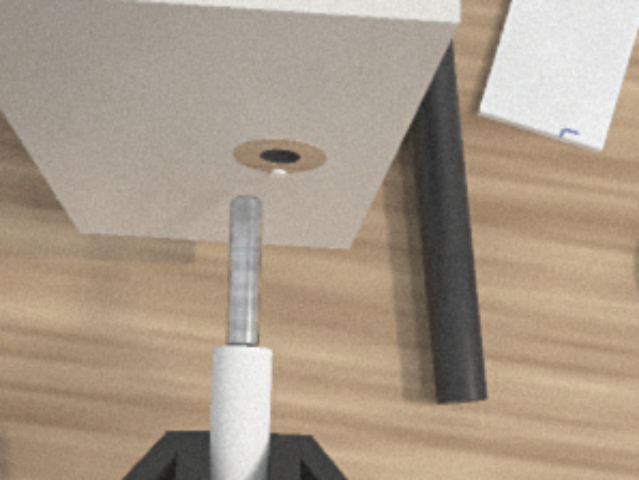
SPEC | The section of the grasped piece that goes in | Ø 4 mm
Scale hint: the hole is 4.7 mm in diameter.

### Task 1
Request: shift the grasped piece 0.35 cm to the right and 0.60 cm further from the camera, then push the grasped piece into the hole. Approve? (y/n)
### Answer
No. That move goes the wrong way. Shift the grasped piece 0.35 cm to the right and 0.60 cm nearer to the camera. Then guide it straight in.
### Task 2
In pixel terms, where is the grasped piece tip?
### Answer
(246, 198)
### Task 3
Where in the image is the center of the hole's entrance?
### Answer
(279, 156)
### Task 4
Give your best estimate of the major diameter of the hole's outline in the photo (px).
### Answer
41
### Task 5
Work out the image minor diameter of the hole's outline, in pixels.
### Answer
15
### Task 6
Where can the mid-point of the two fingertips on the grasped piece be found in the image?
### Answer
(239, 444)
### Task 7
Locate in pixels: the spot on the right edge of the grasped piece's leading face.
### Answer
(258, 198)
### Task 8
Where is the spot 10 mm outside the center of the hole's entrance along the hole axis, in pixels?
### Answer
(275, 245)
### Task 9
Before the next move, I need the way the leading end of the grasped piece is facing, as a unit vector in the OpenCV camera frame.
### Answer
[0.03, -1.00, 0.00]
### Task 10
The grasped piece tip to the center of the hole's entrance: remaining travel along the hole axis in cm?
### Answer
0.30 cm
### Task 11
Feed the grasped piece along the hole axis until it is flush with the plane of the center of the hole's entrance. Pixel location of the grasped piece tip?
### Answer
(248, 172)
